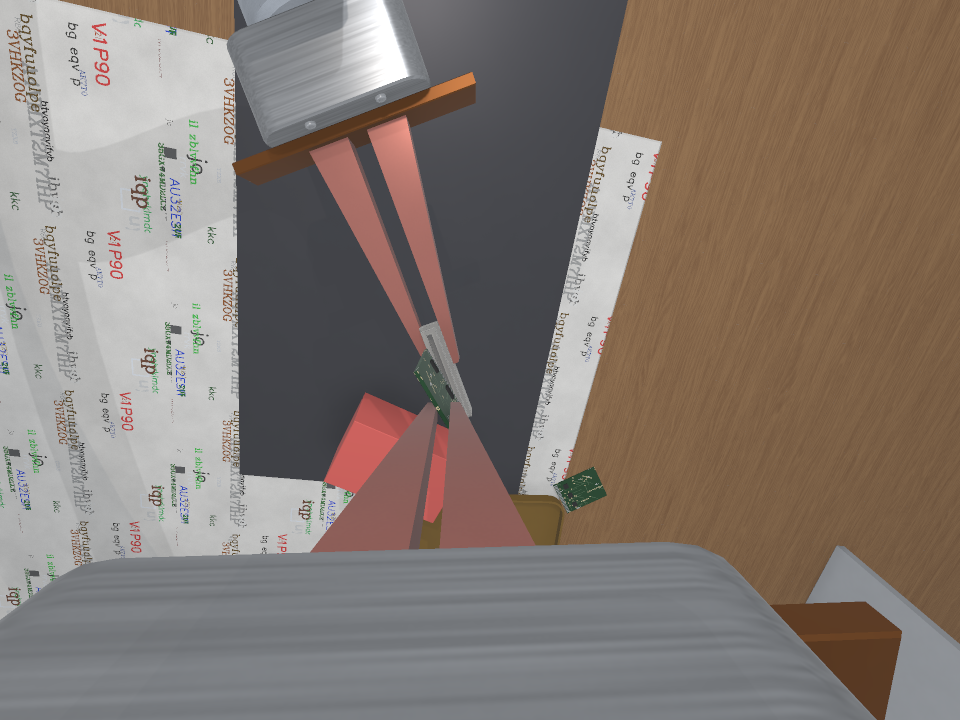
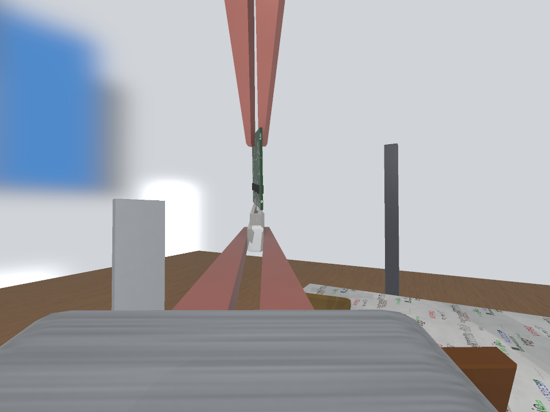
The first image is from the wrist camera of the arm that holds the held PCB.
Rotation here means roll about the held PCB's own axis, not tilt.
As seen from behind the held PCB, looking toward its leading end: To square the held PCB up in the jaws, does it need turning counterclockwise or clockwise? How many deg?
29 deg clockwise
